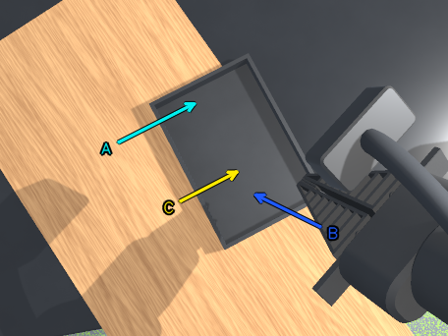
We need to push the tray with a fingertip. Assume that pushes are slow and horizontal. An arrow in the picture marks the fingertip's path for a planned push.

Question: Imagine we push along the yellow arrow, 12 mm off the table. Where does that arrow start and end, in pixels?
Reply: From (180, 201) to (236, 172)

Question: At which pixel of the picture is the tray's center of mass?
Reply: (236, 151)

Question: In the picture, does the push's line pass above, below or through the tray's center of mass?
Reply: Below it

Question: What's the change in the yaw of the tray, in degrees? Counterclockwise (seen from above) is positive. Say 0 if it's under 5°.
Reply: 22
